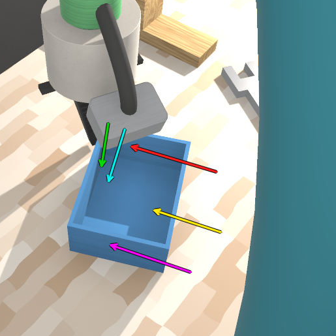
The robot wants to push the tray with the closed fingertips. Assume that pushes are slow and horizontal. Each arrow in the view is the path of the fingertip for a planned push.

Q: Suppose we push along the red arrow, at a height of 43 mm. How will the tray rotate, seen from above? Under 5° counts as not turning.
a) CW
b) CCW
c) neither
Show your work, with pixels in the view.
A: The push goes from (216, 171) to (131, 146).
In the view, it goes mostly left.
The center of mass is at (131, 198). Projected to the push's height, it's at (132, 183).
The push's line passes above the center of mass.
Pushing left, above the center of mass, turns it counterclockwise.
Answer: b
